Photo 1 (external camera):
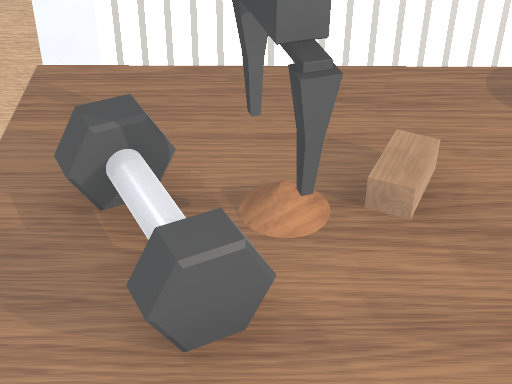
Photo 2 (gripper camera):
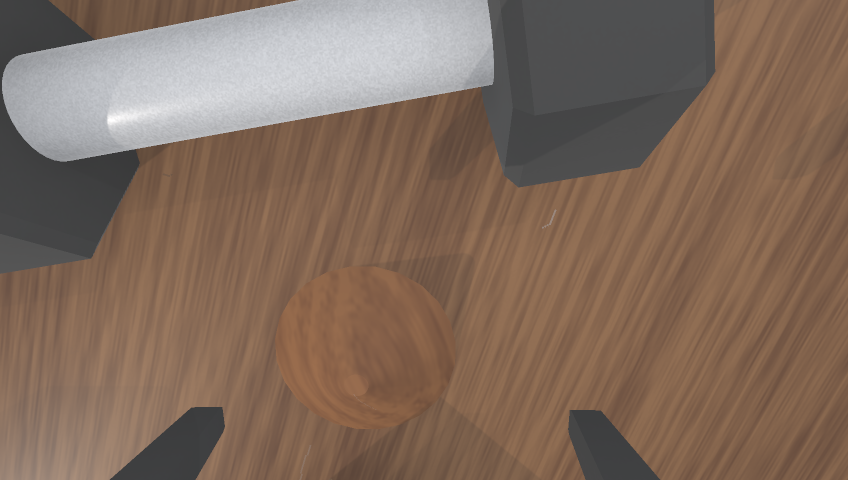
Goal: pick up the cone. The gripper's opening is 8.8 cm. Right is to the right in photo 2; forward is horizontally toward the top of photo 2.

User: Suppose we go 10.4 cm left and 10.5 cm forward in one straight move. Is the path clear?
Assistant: No.
